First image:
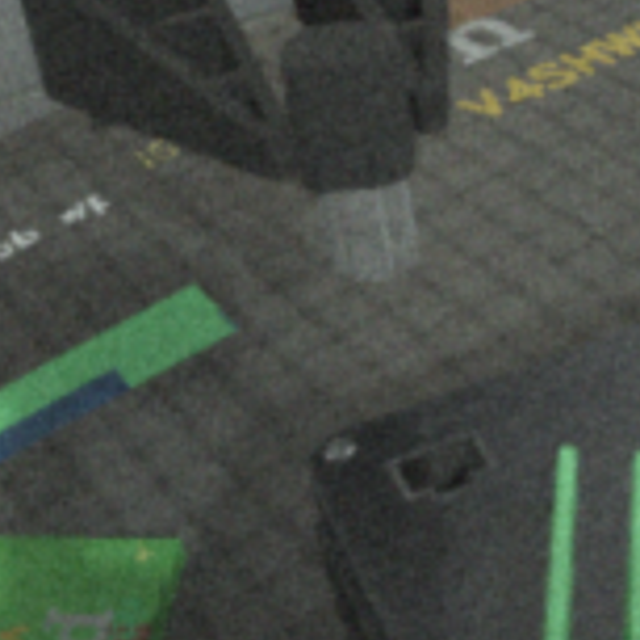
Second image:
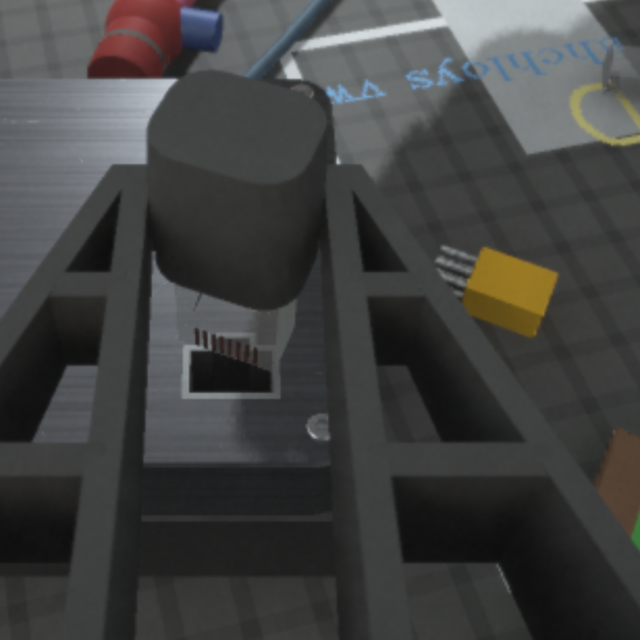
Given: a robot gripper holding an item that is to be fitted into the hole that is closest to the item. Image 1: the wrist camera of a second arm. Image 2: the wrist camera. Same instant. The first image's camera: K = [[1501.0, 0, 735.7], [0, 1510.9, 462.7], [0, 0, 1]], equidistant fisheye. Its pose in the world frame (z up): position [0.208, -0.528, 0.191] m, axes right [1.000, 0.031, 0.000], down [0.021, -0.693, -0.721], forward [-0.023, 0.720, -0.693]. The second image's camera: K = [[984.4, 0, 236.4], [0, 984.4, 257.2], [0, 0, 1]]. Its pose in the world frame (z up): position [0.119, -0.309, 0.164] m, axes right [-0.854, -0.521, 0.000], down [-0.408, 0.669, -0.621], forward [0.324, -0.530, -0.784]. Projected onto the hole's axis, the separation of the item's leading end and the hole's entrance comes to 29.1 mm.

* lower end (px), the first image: (376, 258)
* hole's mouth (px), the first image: (441, 464)
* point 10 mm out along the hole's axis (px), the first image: (432, 413)
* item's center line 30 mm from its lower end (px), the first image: (342, 68)
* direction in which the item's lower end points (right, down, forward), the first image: [0.01, 0.73, 0.69]
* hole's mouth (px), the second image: (231, 371)
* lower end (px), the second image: (237, 334)
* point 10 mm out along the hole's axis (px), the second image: (230, 332)
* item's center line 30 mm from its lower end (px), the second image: (237, 152)
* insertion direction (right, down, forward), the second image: [0.00, 0.62, 0.78]
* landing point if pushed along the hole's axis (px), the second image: (237, 452)
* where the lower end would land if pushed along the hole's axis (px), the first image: (405, 413)

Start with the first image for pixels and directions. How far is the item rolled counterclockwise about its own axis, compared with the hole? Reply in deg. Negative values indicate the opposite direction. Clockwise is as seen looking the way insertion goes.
-22

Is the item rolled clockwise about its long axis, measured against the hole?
yes

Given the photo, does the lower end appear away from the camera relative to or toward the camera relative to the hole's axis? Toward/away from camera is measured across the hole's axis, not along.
away

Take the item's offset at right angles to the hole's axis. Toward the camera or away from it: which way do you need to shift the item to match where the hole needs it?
Toward

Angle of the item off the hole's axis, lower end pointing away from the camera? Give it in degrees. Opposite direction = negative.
-1

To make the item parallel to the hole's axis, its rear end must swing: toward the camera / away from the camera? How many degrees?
toward, 1°
